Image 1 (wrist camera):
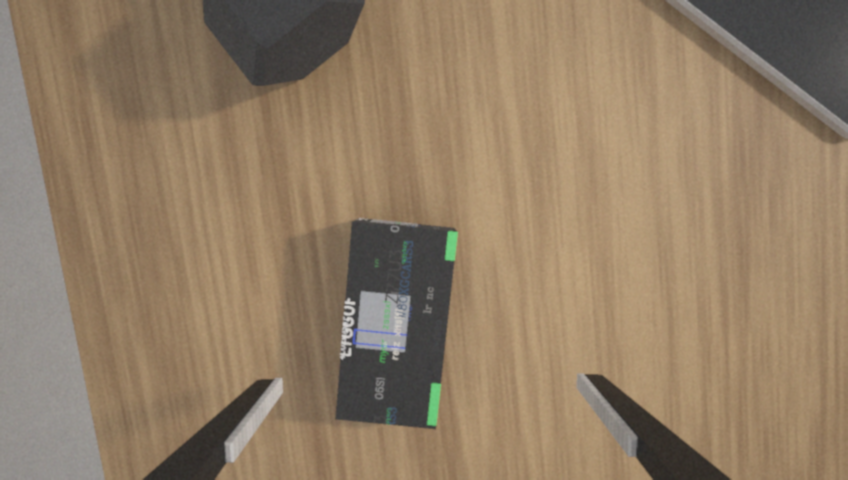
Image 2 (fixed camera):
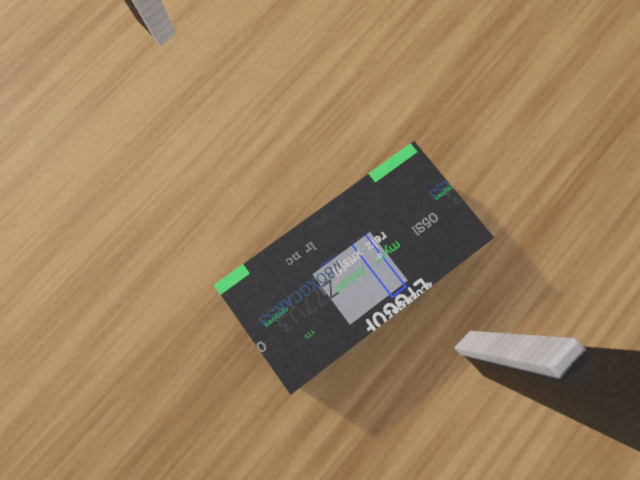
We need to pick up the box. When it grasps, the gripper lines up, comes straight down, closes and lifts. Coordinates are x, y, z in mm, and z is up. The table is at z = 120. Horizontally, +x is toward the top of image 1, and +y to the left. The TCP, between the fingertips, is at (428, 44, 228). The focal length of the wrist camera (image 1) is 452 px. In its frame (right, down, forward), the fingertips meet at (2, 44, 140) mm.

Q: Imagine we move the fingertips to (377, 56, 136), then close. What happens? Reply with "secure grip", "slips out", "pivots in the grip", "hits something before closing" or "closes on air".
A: secure grip
